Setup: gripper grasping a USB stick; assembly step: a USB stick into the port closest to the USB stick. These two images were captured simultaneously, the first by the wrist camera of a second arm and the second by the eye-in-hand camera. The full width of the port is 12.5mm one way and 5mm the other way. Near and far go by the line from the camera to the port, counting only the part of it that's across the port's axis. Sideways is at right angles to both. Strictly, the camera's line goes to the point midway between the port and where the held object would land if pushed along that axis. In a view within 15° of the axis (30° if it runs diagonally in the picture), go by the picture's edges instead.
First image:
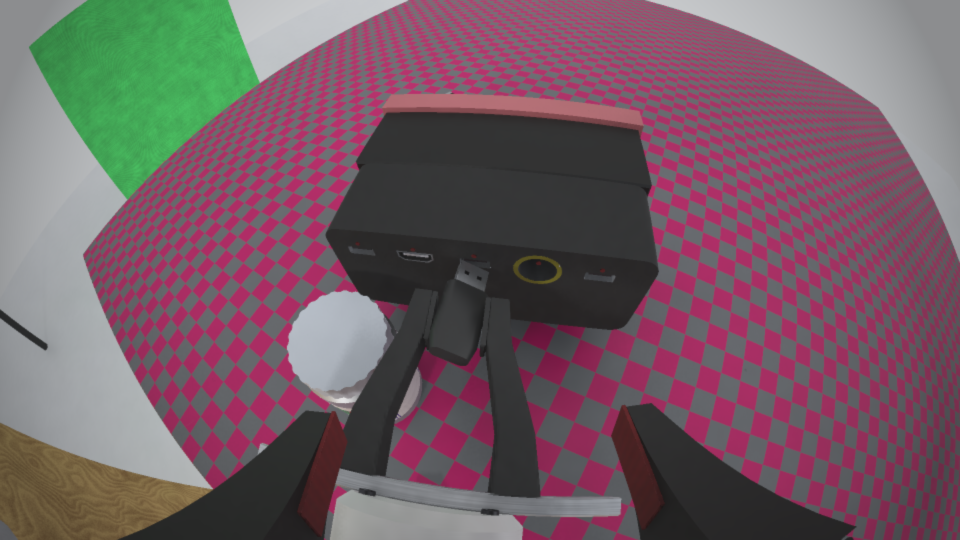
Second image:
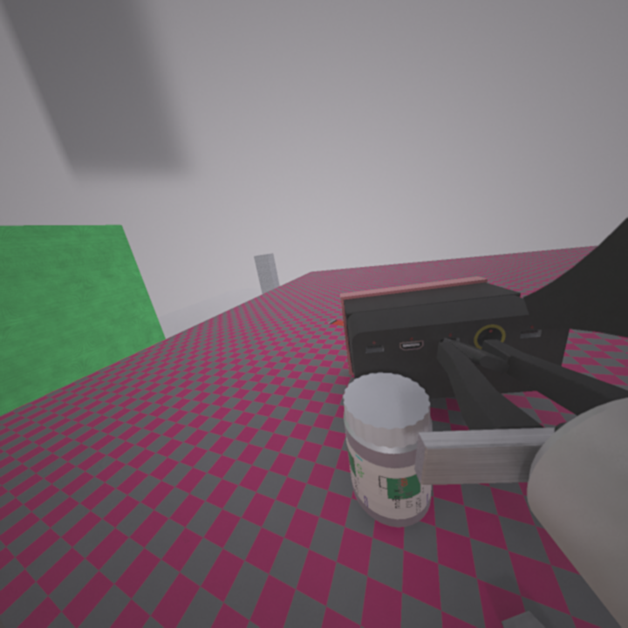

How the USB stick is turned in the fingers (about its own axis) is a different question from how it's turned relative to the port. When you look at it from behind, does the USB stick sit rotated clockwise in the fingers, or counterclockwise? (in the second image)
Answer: clockwise
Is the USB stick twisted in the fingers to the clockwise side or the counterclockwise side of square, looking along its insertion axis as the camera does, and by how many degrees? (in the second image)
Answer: the clockwise side, 21 degrees
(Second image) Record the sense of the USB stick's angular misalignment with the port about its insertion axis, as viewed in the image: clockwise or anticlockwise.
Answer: clockwise
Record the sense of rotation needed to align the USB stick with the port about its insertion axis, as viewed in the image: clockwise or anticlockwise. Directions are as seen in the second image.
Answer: anticlockwise
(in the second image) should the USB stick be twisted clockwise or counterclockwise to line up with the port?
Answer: counterclockwise
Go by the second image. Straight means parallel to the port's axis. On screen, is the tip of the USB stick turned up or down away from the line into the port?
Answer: down
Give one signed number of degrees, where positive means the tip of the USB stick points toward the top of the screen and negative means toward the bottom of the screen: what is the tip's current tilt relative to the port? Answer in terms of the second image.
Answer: -8
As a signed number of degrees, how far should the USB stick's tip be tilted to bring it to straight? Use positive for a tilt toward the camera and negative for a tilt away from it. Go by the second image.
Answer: +10°
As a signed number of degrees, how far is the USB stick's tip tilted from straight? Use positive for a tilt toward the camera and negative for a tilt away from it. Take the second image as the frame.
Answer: -10°
